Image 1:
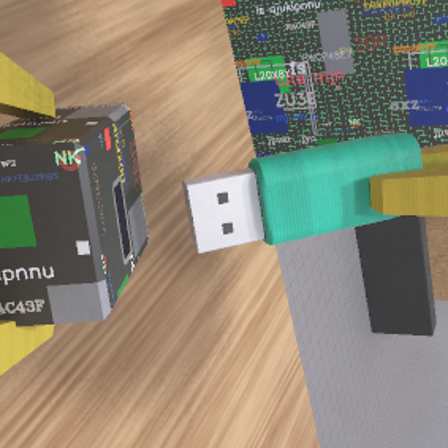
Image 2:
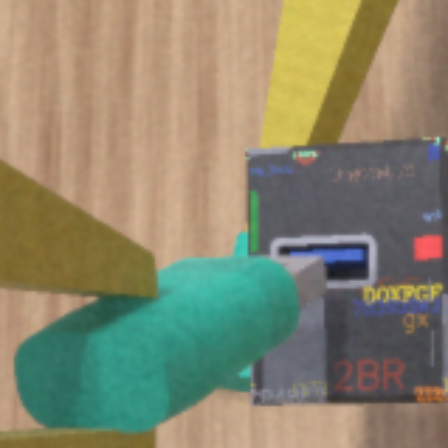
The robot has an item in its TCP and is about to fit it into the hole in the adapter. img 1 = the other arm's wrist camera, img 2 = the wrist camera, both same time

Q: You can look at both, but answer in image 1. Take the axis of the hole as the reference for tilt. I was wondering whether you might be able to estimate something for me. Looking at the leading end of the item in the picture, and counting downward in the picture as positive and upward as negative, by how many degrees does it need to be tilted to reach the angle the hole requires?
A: -8°
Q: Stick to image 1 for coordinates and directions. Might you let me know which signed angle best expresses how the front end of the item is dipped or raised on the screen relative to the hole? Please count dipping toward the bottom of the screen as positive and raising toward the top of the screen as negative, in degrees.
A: +8°
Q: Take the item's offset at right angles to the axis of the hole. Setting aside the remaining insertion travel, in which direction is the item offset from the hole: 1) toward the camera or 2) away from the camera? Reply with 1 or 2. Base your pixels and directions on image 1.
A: 2
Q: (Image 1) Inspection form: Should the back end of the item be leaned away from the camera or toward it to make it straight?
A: The back end should be leaned 16° toward the camera.
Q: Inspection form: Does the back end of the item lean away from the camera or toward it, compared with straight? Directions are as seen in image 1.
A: The back end leans 16° away from the camera.
